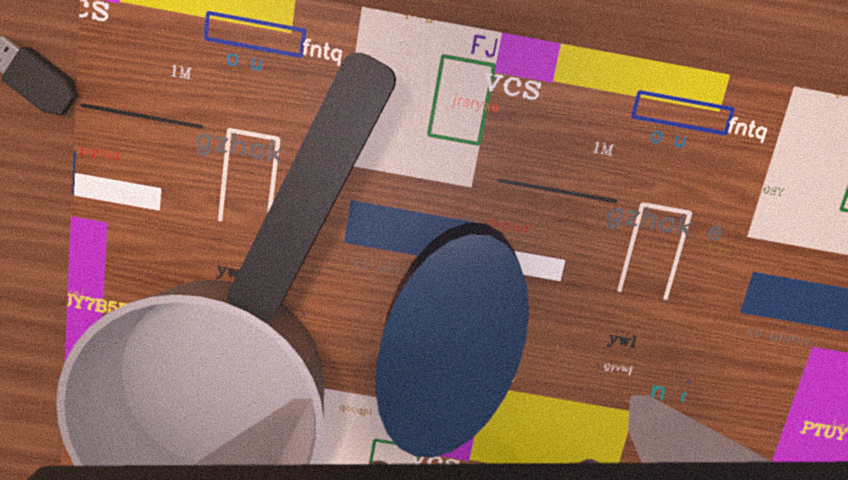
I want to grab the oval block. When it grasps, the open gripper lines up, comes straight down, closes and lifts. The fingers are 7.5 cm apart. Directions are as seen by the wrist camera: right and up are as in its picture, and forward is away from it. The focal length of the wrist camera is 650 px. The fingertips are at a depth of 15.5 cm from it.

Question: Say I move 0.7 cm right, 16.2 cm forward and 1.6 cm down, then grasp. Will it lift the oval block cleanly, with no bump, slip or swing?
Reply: No.
